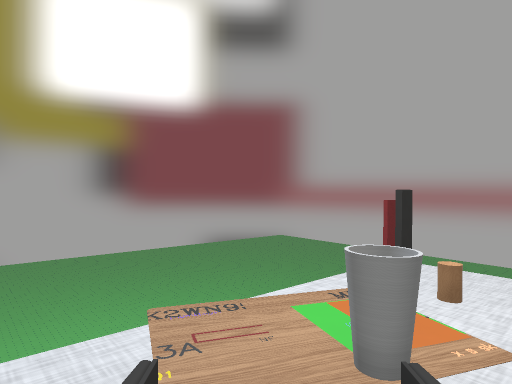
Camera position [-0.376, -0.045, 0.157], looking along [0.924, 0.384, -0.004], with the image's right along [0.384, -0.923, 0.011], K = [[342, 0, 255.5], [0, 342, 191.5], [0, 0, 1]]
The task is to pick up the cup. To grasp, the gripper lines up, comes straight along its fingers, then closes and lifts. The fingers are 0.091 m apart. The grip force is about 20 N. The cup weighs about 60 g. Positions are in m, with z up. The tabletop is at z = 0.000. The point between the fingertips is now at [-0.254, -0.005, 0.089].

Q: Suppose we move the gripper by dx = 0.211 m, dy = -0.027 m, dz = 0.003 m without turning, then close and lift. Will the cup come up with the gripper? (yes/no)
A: yes

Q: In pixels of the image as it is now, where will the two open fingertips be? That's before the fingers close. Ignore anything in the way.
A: [331, 262] and [430, 263]

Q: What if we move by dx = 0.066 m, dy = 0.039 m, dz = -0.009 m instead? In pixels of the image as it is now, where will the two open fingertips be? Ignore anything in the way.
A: [177, 319] and [329, 320]

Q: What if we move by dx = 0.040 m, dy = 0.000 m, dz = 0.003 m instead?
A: [211, 324] and [399, 326]

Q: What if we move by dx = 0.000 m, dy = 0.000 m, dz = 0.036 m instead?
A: [159, 275] and [401, 278]

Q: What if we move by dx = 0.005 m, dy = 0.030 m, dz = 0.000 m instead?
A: [109, 350] and [324, 352]
